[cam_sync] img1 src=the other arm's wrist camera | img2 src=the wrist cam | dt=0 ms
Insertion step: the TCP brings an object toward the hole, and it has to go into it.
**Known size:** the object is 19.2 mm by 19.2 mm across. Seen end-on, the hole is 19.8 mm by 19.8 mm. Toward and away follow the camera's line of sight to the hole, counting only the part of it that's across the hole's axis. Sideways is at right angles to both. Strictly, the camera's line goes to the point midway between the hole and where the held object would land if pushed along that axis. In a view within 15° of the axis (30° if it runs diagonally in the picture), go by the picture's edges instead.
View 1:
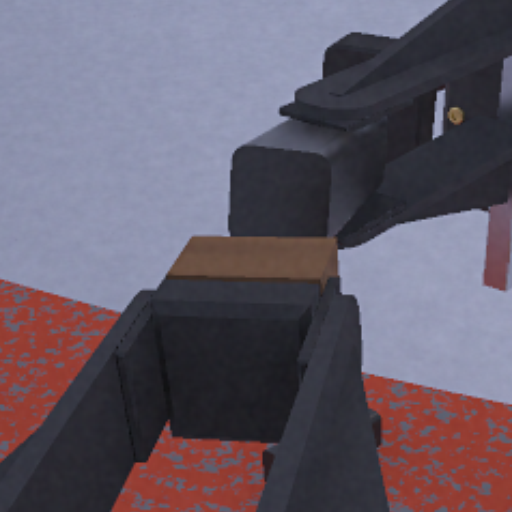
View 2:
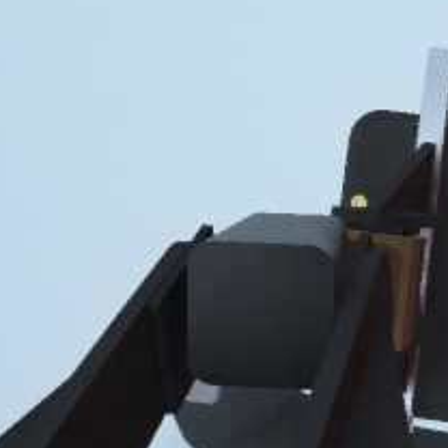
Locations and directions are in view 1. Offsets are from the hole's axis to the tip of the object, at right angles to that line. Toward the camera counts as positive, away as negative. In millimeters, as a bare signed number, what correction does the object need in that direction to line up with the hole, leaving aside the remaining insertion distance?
-2
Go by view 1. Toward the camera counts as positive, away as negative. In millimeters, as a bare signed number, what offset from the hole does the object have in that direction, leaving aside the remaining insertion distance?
2
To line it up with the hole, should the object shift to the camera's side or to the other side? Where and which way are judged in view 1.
the other side
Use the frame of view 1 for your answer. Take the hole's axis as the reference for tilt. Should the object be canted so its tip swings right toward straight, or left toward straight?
Right
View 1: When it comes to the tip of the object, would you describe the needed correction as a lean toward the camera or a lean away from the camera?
Away
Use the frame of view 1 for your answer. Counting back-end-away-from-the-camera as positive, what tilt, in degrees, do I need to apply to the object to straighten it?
-7 degrees
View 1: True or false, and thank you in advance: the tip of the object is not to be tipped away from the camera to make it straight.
False
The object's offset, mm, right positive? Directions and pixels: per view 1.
-7 mm
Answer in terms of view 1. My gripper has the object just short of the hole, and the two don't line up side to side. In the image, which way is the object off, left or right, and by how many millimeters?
Left, 7 mm
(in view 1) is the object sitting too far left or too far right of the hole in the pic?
too far left
